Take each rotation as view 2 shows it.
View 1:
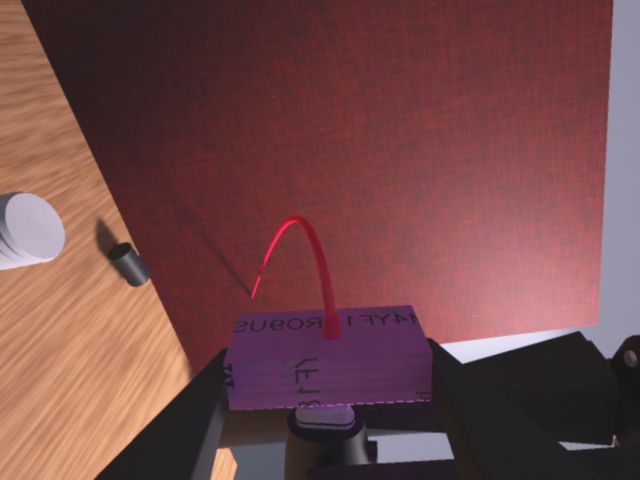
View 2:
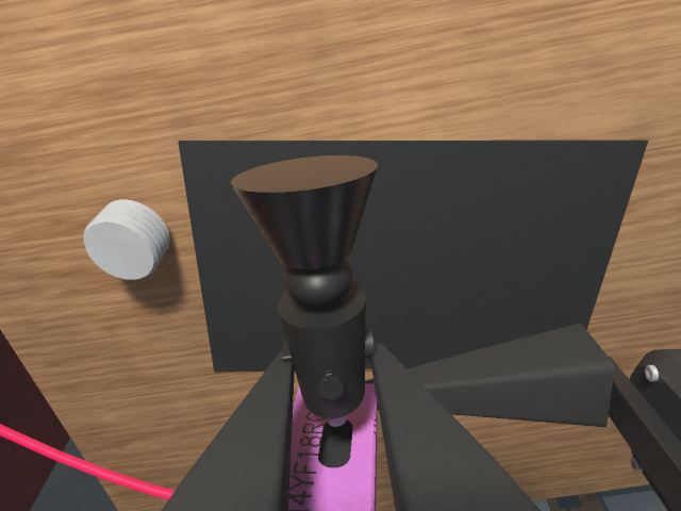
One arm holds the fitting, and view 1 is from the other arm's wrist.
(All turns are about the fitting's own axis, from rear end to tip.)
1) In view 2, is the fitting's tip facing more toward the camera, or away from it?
away

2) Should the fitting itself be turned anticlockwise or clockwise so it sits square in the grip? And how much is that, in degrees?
0.5 deg clockwise
